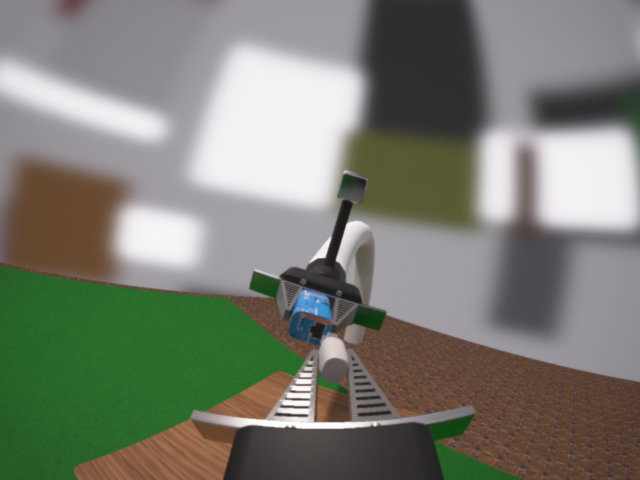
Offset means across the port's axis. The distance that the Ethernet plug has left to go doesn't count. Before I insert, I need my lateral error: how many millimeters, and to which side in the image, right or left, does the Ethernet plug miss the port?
7.1 mm, right
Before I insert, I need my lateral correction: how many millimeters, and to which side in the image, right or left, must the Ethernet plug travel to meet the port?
7.1 mm, left
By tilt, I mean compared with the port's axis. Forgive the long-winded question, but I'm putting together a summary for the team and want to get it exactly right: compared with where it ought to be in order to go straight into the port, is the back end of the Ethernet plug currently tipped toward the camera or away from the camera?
Toward
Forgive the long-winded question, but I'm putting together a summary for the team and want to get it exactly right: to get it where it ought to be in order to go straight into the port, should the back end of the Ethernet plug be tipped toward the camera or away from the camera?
Away
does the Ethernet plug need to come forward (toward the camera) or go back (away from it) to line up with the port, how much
forward, 4.6 mm
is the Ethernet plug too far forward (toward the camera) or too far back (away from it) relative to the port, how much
too far back, 4.6 mm
